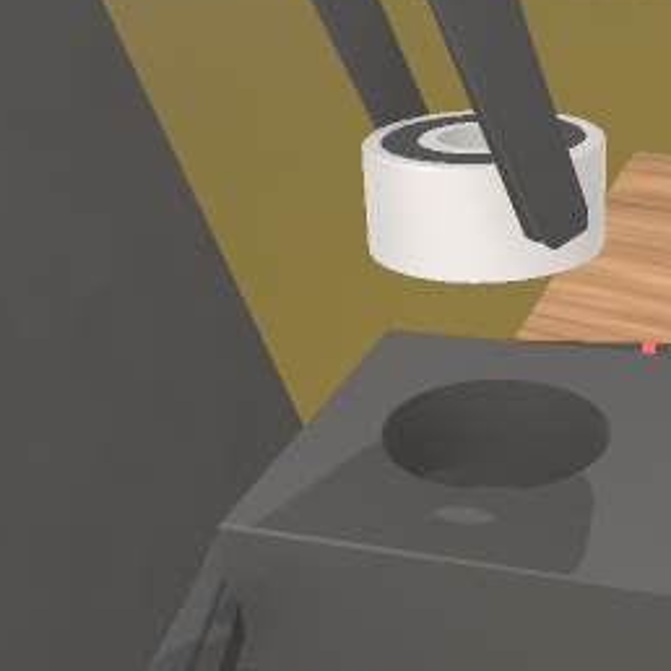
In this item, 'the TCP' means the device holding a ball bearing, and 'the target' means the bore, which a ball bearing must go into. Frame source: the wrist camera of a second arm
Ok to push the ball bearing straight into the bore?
Yes. It's lined up and straight, so push it straight in.

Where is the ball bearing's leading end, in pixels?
(486, 240)

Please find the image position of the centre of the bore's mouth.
(494, 429)

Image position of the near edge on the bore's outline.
(496, 490)

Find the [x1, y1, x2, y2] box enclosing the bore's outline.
[380, 379, 610, 490]

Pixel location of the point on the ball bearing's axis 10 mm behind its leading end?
(482, 141)

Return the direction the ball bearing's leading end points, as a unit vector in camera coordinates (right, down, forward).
[0.05, 0.93, 0.35]

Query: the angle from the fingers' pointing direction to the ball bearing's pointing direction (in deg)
22°

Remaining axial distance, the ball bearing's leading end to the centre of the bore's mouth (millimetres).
21 mm

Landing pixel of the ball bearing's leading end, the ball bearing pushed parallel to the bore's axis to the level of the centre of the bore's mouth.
(491, 431)

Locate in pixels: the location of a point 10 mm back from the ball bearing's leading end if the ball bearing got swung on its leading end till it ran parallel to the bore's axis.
(483, 141)
